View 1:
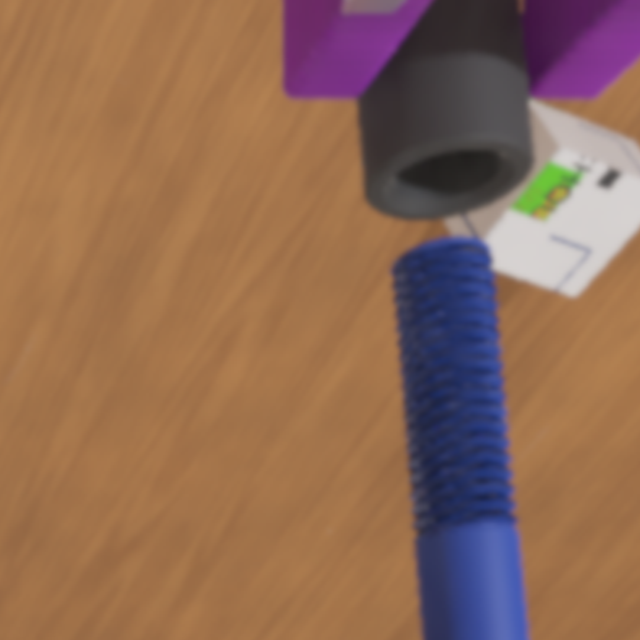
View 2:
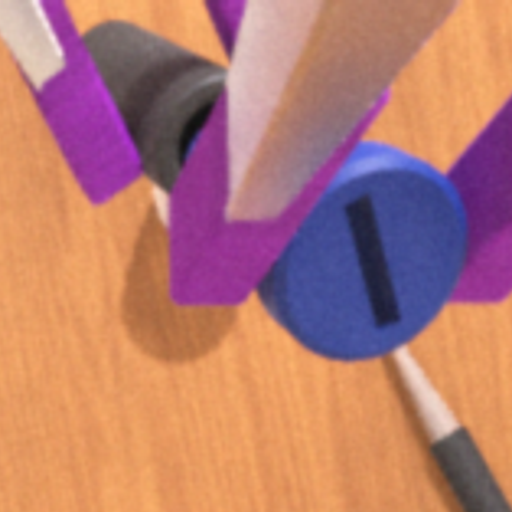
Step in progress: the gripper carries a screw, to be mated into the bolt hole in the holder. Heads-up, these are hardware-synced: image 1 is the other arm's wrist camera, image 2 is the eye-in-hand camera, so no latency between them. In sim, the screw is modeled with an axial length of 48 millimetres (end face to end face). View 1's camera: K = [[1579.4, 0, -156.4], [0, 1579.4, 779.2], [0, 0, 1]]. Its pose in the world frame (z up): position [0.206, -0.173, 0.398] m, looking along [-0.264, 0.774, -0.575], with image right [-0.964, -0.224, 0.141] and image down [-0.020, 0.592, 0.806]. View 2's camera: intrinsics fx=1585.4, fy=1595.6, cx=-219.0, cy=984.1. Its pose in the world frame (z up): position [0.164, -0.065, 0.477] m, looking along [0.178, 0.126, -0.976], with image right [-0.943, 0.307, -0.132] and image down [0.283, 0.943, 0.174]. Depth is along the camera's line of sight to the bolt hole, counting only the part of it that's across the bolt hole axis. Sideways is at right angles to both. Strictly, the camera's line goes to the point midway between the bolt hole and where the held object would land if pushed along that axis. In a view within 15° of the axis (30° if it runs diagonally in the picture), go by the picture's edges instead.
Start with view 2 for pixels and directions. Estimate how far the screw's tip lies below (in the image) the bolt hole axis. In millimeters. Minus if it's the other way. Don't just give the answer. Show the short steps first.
Tip at [222, 161], bolt hole at [219, 146]
Gap along the axis ≈ 6.8 mm
Pushed straight in, it lands at [206, 150]
Its miss has a component of 4.6 px toward the bottom of the picture
Scale that way ≈ 10.63 px/mm
Offset = 4.6 / 10.63 = 0.4 mm
Answer: 0.4
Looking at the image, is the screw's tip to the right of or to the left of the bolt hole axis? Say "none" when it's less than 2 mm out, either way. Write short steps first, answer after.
Tip at [222, 161], bolt hole at [219, 146]
Gap along the axis ≈ 6.8 mm
Pushed straight in, it lands at [206, 150]
Its miss has a component of 12.2 px to the left
Scale that way ≈ 9.31 px/mm
Offset = 12.2 / 9.31 = 1.3 mm
Answer: none
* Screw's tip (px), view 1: [441, 258]
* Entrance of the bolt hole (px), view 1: [448, 183]
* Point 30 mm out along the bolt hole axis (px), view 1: [479, 532]
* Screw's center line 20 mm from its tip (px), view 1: [461, 492]
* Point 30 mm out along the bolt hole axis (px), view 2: [300, 199]
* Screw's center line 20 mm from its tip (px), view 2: [275, 197]
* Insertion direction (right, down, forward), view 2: [-0.02, -0.59, 0.81]
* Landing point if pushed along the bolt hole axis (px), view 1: [434, 180]
